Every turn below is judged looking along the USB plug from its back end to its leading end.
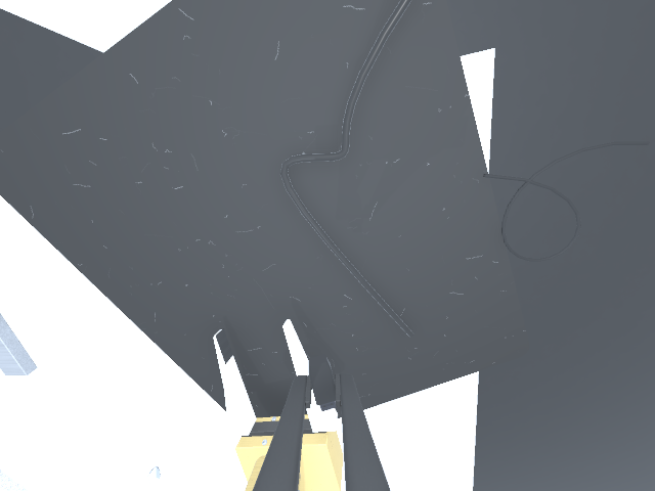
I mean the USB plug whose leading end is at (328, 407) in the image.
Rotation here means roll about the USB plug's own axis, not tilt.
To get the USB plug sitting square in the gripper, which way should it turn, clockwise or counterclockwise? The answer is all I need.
clockwise
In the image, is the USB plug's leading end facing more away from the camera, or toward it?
away
